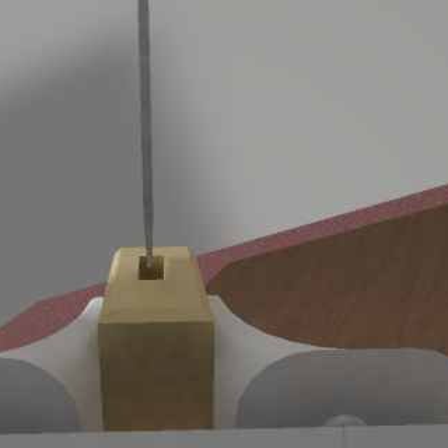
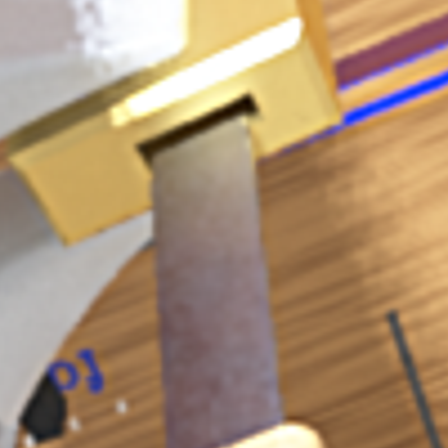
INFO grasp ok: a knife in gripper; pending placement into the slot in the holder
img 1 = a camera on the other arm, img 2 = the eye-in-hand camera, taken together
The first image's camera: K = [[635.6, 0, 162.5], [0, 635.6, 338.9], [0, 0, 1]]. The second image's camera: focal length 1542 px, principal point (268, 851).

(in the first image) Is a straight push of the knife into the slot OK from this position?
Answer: Yes. It's lined up and straight, so push it straight in.
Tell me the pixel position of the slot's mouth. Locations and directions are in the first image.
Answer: (151, 266)
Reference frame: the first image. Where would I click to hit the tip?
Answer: (149, 257)
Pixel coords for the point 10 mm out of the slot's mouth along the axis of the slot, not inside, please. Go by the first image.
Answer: (150, 205)
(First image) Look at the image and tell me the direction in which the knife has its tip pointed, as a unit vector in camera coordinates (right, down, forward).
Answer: [0.02, 0.94, 0.35]
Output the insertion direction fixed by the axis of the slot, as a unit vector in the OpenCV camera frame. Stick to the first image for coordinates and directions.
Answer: [0.02, 0.94, 0.34]
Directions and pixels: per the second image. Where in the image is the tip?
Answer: (198, 138)
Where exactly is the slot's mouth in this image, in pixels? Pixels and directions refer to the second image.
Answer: (198, 132)
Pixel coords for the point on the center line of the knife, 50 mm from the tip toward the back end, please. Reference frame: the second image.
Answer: (222, 403)
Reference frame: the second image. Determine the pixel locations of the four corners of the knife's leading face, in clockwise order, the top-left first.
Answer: (152, 156), (243, 114), (245, 119), (154, 161)
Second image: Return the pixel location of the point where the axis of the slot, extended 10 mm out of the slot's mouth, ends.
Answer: (203, 179)
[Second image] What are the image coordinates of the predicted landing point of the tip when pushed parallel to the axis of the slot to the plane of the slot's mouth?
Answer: (198, 130)
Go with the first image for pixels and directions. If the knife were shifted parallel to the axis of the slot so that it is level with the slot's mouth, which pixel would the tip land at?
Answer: (149, 266)
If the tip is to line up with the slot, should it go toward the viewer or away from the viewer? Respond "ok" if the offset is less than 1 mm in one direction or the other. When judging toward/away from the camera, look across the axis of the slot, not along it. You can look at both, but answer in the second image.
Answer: ok
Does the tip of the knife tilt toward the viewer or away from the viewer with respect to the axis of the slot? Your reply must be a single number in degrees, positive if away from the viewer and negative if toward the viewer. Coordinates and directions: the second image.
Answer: 0
